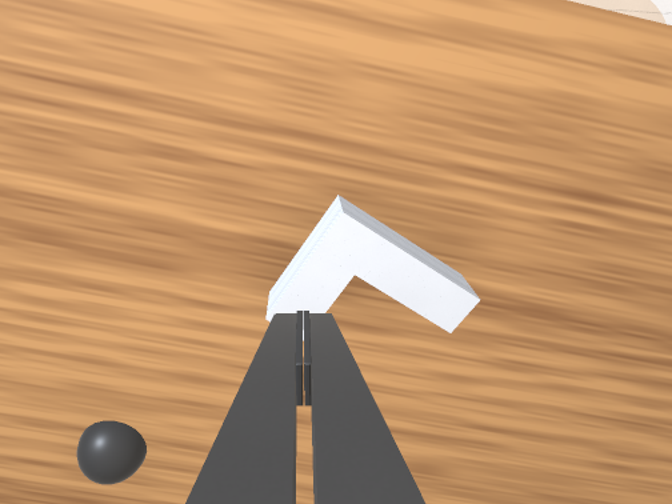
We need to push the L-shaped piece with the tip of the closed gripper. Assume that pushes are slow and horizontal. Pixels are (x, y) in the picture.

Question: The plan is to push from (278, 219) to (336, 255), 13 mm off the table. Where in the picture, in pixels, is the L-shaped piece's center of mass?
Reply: (363, 270)

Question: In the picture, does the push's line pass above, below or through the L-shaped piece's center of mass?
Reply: Through it

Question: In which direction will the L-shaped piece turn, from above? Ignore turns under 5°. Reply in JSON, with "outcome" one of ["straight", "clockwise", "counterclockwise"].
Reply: {"outcome": "straight"}
